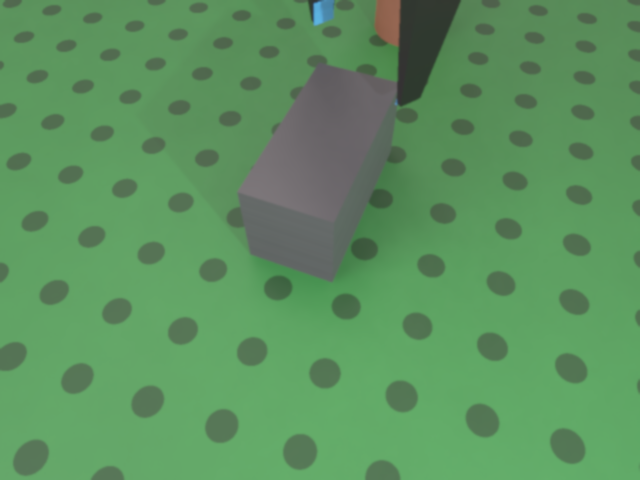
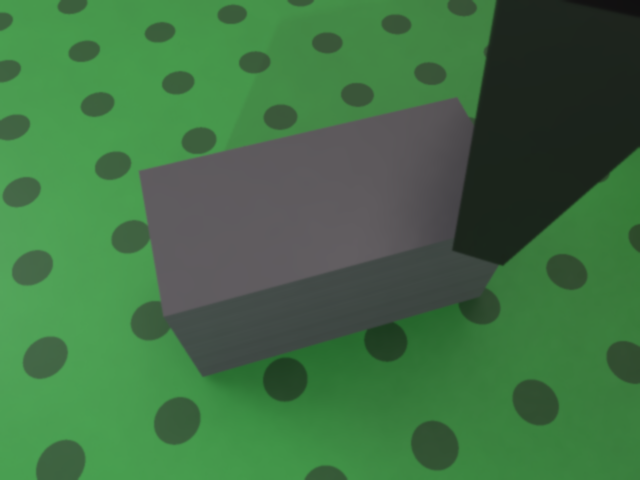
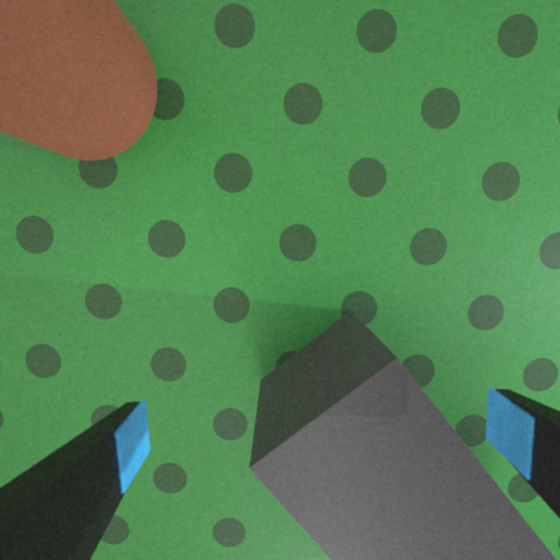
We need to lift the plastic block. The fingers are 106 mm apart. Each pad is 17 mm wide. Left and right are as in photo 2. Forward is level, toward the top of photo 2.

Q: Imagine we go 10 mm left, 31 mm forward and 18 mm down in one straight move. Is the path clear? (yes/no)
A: no
